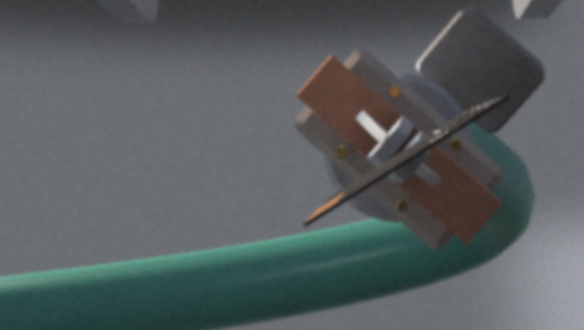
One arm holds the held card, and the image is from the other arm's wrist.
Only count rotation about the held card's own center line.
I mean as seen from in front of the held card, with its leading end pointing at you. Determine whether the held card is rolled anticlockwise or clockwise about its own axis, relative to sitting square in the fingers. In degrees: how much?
clockwise, 17 degrees

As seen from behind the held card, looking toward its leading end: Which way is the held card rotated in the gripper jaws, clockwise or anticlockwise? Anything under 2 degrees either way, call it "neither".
anticlockwise

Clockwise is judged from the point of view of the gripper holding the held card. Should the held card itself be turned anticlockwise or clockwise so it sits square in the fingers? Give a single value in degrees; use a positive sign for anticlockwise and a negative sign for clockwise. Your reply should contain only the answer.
-17

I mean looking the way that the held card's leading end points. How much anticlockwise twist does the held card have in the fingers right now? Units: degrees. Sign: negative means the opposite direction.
17
